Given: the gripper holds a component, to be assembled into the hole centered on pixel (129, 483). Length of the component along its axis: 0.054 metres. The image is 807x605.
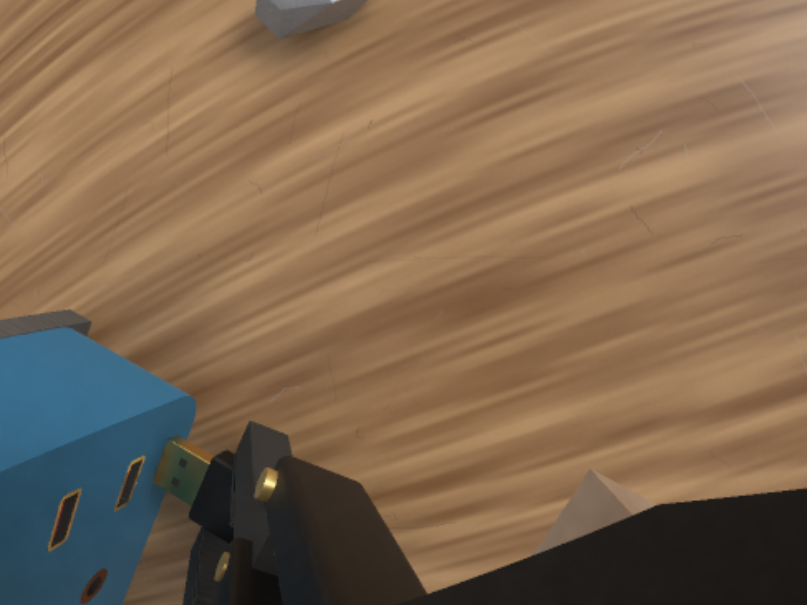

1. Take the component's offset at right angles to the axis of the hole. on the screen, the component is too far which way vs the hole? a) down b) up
b

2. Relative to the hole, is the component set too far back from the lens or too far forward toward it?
Too far back from the lens, 5.0 mm.

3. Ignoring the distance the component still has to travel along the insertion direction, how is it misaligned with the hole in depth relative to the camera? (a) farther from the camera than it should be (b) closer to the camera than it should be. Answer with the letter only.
a

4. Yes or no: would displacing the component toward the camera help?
Yes
